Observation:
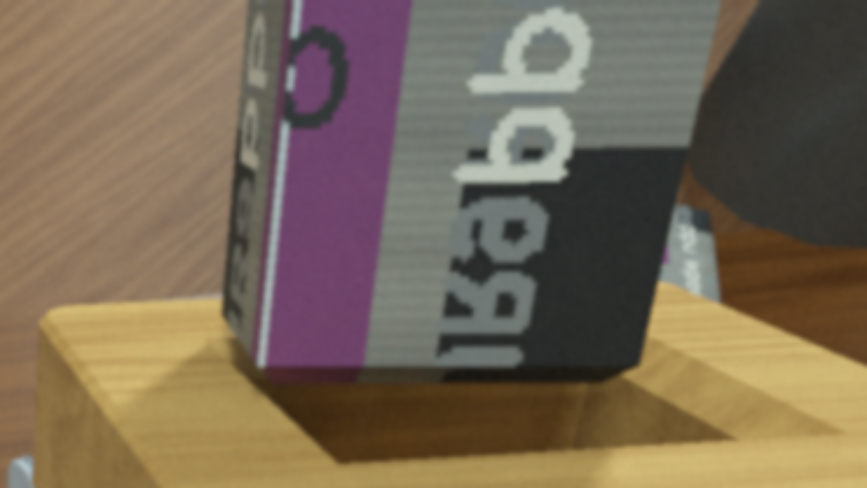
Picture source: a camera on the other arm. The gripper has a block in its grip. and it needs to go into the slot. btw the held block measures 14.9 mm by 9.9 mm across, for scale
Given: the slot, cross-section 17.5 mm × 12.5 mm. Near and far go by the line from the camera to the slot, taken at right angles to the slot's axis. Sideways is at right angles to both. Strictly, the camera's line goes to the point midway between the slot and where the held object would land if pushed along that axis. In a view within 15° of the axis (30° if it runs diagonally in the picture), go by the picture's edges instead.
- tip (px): [409, 359]
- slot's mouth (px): [494, 381]
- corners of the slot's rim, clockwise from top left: [246, 347], [602, 329], [784, 422], [360, 446]
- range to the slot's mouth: 6.5 cm
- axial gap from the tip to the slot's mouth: 1 mm
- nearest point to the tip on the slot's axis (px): [497, 369]
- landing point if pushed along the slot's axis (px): [407, 371]
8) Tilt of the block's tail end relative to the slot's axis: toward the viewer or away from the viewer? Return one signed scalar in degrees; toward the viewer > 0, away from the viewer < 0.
-4
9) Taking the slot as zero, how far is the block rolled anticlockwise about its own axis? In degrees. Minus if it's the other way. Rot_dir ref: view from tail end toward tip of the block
-11
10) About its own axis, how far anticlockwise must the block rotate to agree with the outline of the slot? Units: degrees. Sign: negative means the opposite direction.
11
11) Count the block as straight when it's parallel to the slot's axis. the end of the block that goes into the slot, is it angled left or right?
right
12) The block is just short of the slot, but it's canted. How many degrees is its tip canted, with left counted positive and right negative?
-2°
